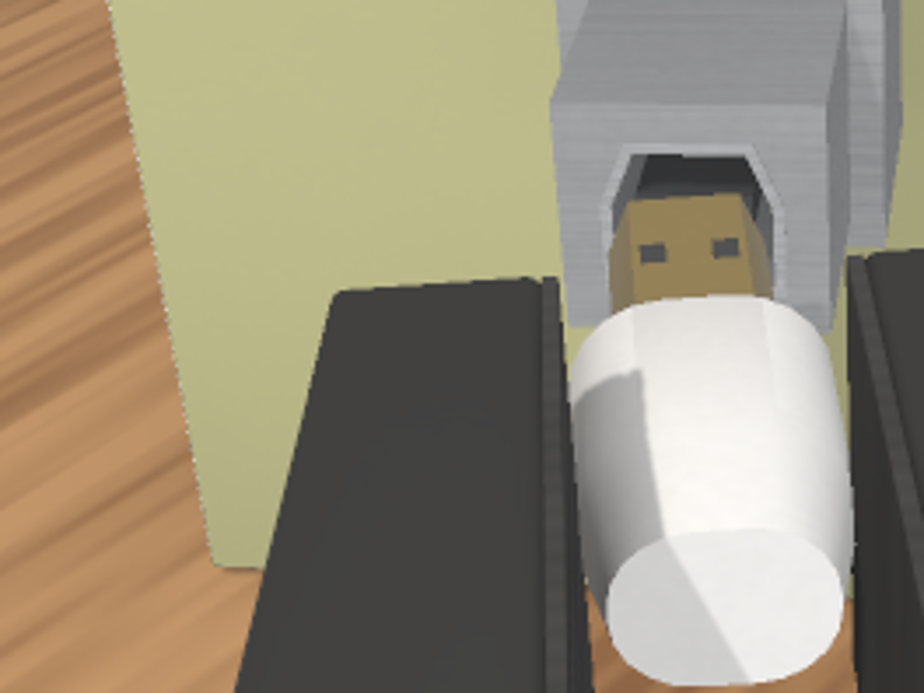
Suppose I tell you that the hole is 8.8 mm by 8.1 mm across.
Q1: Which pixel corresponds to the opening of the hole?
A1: x=692, y=220

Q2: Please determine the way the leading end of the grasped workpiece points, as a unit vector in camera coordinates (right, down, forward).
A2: [0.00, -0.53, 0.85]

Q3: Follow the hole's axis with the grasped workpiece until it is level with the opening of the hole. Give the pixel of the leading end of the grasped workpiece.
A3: x=707, y=180

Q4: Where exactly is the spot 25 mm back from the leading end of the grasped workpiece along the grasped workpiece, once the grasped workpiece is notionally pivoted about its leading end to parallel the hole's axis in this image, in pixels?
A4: x=608, y=551

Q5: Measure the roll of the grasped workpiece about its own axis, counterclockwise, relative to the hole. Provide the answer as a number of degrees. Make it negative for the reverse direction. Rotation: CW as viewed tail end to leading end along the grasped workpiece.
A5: 0

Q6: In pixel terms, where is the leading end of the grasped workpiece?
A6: x=686, y=257

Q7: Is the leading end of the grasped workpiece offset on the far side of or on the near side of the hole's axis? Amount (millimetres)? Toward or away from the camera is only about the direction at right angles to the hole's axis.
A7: near side, 2.6 mm

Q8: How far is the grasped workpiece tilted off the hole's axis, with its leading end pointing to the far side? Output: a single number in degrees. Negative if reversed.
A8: 3

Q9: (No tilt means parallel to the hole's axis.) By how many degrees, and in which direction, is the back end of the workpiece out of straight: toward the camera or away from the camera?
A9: 3°, toward the camera

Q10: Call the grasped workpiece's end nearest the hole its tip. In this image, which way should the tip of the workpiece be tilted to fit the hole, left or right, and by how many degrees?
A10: Right, 10 degrees

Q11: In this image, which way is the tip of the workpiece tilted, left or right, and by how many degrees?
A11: Left, 10 degrees

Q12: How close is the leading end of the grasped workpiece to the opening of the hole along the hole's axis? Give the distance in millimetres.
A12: 8.2 mm
